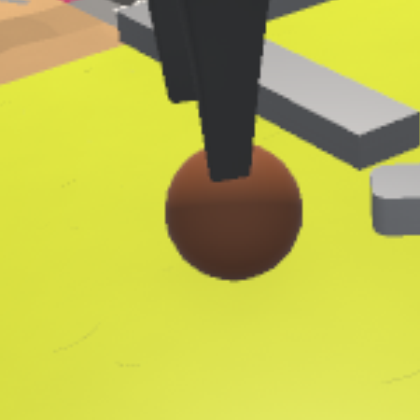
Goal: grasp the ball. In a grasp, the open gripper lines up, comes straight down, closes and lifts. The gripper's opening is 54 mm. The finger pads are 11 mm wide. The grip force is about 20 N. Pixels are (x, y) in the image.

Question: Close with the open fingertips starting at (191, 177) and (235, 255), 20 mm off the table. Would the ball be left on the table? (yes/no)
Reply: no
